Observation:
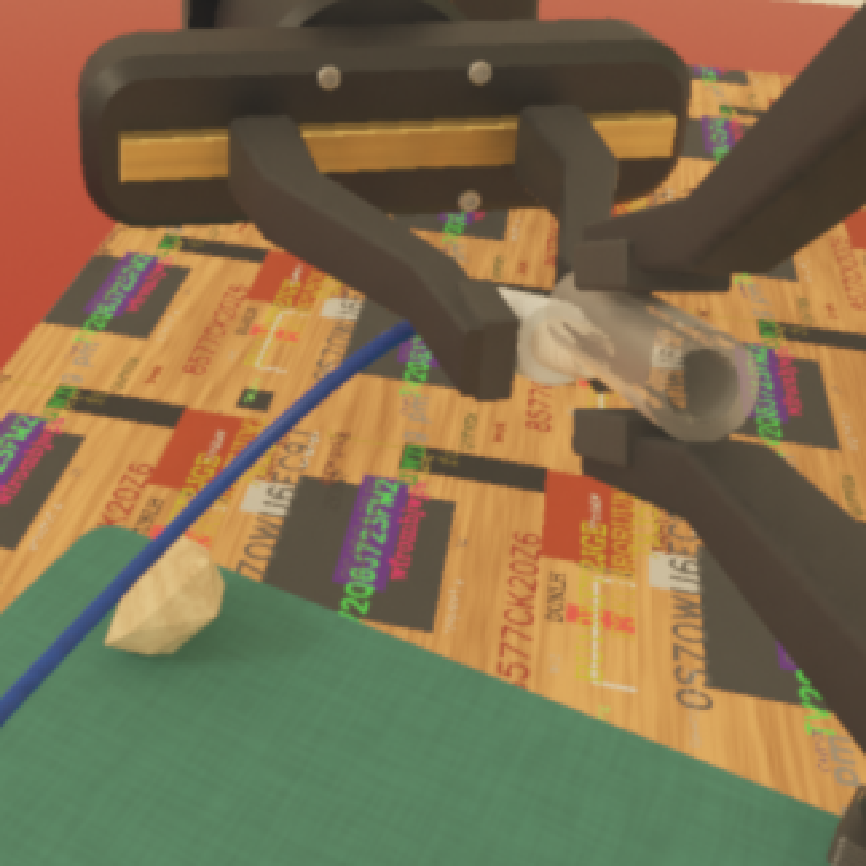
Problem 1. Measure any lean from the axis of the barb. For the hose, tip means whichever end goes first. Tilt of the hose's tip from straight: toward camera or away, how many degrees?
Away, 3°
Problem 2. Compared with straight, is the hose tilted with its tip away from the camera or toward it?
It's tilted with its tip away from the camera.
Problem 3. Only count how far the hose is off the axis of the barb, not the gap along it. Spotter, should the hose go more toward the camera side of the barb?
No
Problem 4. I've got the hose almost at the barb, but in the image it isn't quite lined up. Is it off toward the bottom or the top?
top
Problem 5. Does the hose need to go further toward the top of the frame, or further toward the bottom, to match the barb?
Further toward the bottom
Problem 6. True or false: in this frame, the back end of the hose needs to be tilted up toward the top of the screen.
True
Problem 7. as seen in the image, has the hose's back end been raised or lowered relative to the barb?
it's been lowered.
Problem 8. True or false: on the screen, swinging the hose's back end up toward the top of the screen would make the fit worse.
False
